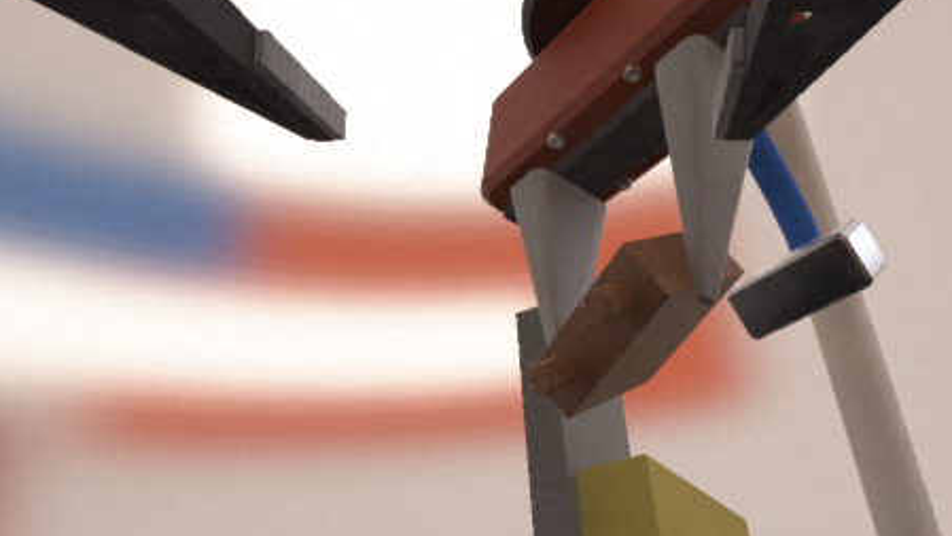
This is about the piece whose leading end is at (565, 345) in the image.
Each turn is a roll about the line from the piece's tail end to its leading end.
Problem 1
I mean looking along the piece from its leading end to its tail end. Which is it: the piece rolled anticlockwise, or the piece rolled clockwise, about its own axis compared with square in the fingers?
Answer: anticlockwise

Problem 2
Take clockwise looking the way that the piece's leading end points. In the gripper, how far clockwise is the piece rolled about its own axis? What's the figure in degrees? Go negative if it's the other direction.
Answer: +18

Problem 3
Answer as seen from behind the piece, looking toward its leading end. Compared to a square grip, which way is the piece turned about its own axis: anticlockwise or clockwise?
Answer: clockwise
